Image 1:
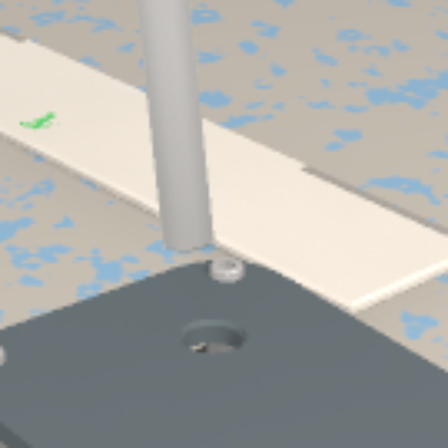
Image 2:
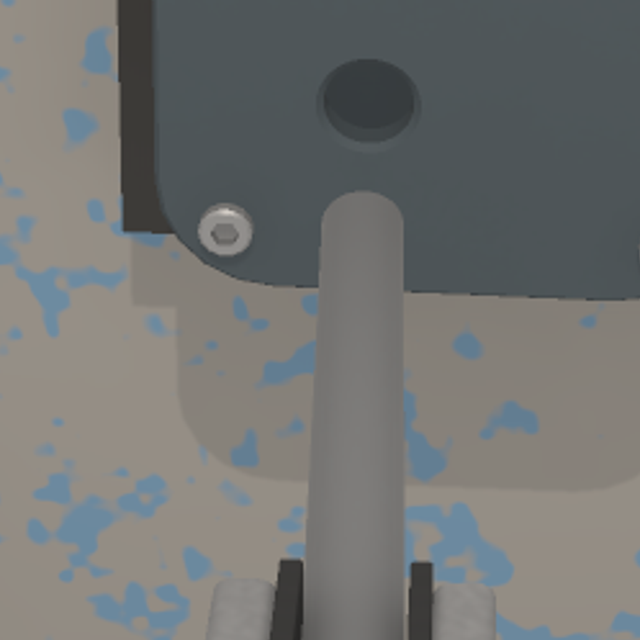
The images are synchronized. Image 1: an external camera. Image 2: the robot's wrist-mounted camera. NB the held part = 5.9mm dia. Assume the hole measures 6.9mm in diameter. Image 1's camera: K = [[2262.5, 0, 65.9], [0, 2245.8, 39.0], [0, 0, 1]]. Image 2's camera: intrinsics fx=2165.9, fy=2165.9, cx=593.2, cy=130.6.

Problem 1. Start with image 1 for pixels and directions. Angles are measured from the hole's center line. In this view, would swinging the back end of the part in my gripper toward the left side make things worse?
Yes
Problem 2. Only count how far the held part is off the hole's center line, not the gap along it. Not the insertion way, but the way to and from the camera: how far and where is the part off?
3.1 mm too far from the camera
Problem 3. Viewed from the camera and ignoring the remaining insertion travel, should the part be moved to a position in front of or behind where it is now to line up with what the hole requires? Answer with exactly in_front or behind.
in_front
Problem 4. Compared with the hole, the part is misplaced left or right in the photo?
Left
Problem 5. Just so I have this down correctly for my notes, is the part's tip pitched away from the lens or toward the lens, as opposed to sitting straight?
Toward
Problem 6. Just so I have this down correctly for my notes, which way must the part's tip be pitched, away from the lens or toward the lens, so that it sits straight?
Away
